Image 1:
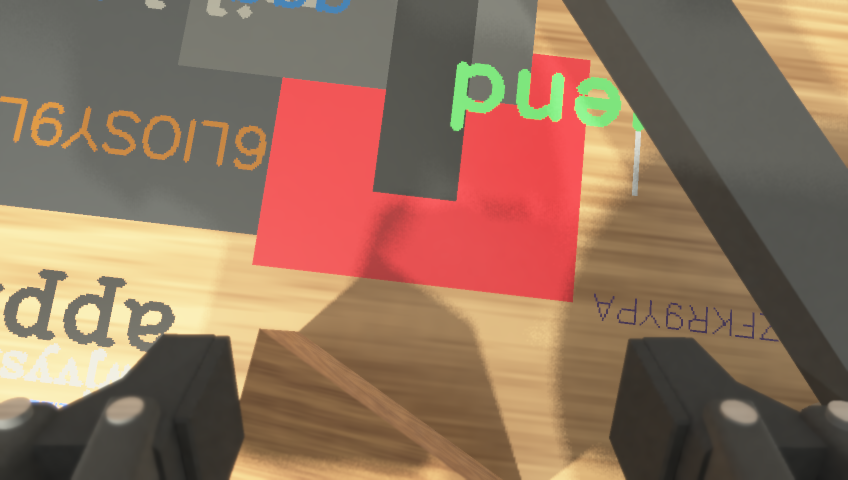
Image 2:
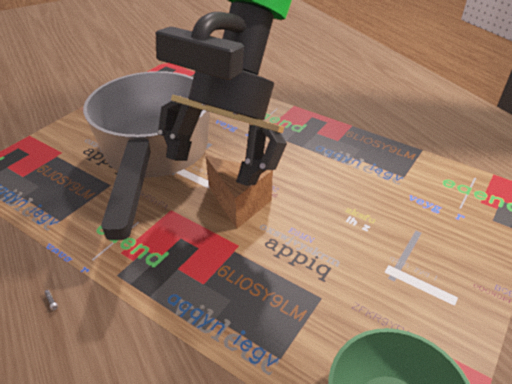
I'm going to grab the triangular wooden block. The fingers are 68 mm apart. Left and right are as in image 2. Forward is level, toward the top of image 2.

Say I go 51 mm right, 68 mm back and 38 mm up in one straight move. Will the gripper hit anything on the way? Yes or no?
No
